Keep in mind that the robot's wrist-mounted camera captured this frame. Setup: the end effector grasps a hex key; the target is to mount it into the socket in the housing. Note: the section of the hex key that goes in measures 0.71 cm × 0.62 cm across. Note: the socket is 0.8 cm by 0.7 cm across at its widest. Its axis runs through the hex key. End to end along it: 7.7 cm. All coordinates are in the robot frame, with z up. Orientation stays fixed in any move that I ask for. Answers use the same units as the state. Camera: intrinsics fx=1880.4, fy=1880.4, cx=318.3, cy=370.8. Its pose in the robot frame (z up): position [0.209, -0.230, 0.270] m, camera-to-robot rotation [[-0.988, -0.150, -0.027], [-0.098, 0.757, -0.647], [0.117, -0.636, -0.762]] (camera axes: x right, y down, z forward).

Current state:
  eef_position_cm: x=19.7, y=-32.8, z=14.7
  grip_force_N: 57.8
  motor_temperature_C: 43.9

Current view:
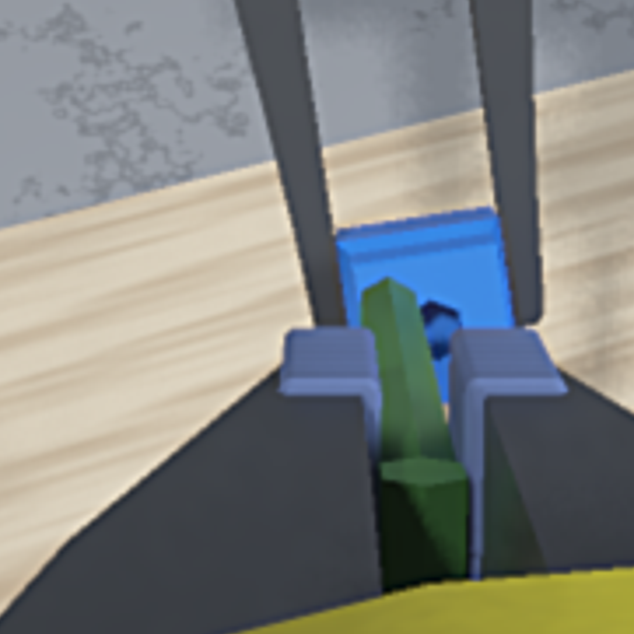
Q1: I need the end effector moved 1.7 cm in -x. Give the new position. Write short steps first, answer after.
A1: Now at x=19.7, y=-32.8, z=14.7
Move by x=-1.7, y=0.0, z=0.0
x: 19.7 - 1.7 = 18.0
y: -32.8 + 0.0 = -32.8
z: 14.7 + 0.0 = 14.7
So: x=18.0, y=-32.8, z=14.7
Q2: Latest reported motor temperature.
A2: 43.9 C
